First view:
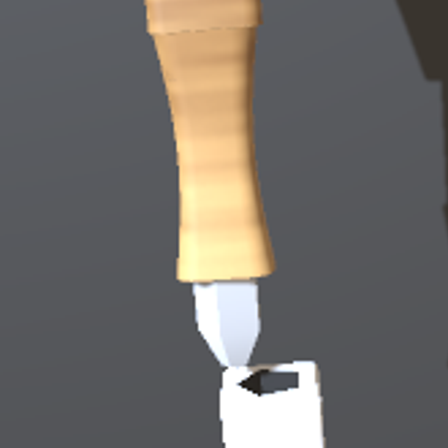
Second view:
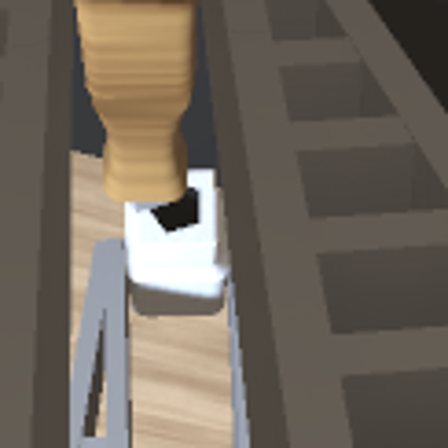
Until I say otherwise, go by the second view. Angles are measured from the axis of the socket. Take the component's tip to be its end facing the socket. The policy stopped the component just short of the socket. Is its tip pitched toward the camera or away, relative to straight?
Its tip is pitched toward the camera.
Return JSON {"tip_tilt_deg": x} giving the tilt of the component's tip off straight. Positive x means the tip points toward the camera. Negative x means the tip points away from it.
{"tip_tilt_deg": 3}
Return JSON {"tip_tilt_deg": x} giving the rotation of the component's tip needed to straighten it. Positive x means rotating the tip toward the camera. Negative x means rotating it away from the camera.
{"tip_tilt_deg": -3}
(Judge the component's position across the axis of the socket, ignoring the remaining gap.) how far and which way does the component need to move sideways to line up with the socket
3 mm right
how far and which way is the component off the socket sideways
3 mm left
